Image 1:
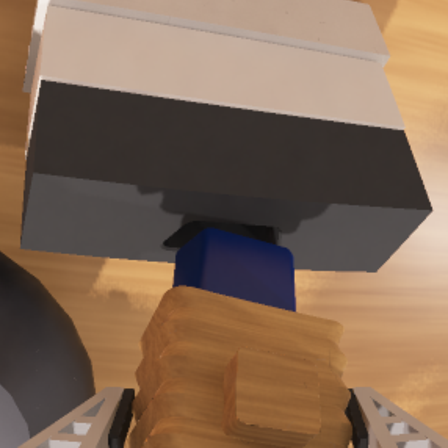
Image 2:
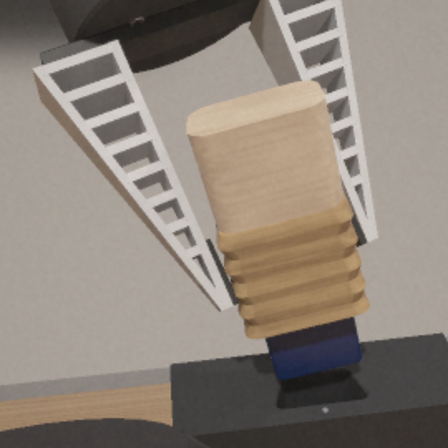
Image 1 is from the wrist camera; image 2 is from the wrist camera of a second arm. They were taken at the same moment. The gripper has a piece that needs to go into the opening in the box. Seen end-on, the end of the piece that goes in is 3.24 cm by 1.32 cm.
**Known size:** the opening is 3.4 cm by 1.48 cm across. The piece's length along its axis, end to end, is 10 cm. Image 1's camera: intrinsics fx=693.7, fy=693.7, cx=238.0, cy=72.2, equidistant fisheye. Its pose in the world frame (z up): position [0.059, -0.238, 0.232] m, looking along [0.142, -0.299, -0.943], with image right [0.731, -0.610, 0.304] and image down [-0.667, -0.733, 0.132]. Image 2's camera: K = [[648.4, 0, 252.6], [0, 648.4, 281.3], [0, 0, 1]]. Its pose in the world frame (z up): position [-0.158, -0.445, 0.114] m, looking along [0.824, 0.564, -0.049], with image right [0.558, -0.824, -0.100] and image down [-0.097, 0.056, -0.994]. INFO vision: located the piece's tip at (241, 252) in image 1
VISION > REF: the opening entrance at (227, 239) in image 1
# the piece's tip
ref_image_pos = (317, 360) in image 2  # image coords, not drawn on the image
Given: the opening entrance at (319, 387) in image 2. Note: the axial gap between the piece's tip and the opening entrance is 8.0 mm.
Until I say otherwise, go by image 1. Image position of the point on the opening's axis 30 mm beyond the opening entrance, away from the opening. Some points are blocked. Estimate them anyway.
(242, 338)
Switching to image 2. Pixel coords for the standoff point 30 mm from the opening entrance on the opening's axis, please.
(322, 330)
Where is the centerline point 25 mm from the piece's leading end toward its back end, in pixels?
(304, 308)
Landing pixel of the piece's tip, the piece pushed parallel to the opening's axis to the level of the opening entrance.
(316, 374)
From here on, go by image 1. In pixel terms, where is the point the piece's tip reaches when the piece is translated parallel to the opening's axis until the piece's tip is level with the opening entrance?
(237, 227)
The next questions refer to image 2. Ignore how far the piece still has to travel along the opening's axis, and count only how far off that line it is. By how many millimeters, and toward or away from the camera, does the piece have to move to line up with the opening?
6.3 mm toward the camera.
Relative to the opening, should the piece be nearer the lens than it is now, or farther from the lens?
Nearer
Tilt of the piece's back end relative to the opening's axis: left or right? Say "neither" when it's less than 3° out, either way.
Left
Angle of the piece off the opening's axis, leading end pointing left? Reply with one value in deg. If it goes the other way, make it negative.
-13
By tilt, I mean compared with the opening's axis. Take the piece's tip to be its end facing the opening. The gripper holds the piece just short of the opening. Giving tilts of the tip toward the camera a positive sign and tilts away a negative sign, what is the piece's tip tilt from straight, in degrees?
+5°
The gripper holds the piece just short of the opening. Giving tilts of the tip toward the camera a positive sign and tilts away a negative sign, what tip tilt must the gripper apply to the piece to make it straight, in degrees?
-5°
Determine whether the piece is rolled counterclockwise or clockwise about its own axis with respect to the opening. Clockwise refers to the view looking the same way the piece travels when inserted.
Clockwise
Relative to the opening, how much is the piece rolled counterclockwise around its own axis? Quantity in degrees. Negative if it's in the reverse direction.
-2
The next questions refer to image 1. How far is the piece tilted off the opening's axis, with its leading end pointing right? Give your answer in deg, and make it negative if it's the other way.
7
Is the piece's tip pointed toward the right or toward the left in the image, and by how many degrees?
Toward the right, 7°
